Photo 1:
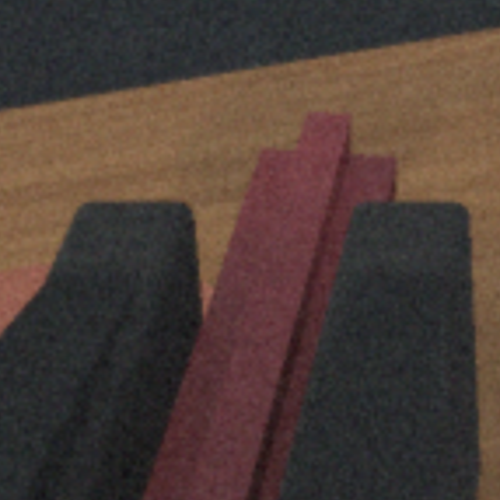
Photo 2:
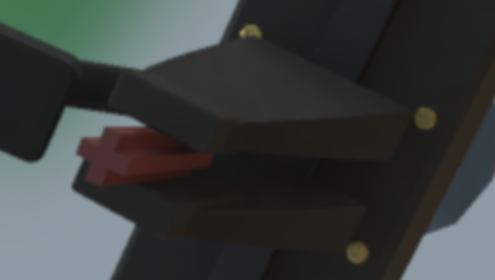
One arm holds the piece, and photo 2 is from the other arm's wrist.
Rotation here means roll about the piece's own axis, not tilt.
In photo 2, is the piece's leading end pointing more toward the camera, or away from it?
Toward
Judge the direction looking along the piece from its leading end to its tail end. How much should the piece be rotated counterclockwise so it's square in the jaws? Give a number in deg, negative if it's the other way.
-4
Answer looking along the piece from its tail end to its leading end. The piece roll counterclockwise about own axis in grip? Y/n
No
